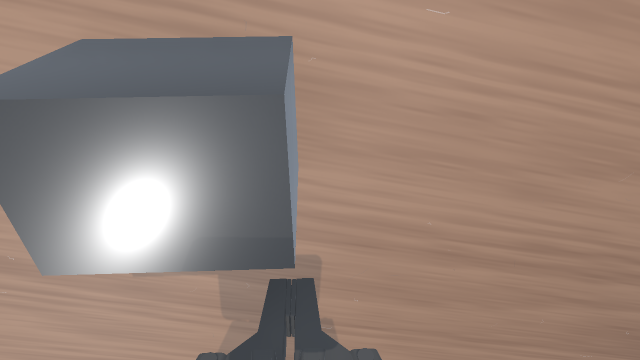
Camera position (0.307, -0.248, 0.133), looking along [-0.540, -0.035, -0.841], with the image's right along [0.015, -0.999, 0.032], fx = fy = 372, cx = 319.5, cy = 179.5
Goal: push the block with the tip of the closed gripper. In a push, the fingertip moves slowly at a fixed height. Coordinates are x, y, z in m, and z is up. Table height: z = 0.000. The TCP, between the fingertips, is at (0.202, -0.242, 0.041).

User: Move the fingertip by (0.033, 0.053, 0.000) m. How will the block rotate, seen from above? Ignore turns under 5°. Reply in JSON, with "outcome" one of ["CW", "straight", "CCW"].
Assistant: {"outcome": "CW"}
